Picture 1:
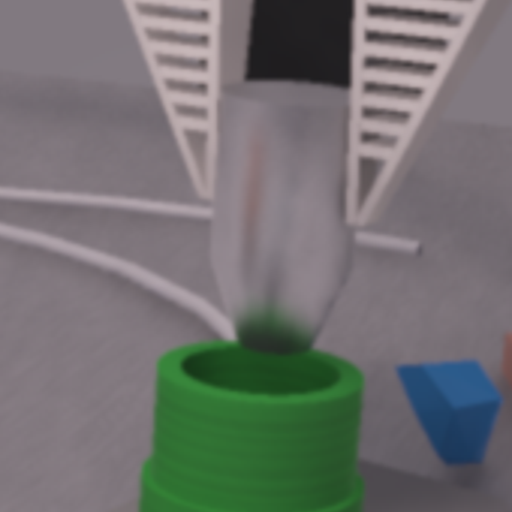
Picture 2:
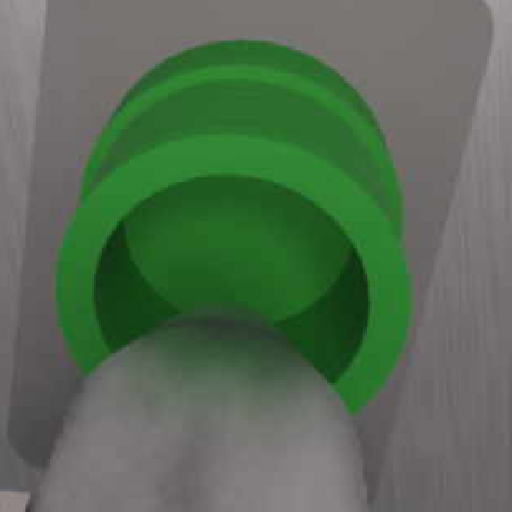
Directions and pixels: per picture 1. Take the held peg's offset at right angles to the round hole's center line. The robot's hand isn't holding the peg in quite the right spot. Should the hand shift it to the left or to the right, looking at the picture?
It should shift it to the left.
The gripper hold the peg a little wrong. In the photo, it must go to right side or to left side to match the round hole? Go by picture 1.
Left side
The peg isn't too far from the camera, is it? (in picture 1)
Yes, it is.
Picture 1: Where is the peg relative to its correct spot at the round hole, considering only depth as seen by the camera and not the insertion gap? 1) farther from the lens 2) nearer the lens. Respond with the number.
1
